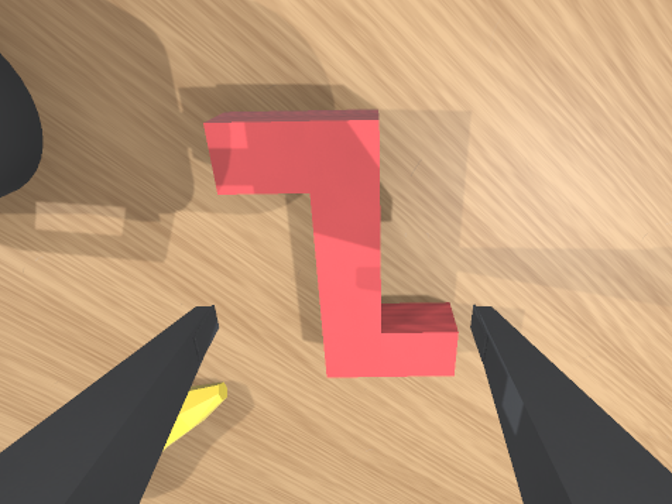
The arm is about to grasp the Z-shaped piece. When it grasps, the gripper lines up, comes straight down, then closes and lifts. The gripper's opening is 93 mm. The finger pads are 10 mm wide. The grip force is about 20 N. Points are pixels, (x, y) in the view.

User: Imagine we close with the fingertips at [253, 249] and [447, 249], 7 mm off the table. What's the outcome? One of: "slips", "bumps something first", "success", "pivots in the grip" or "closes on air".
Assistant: success
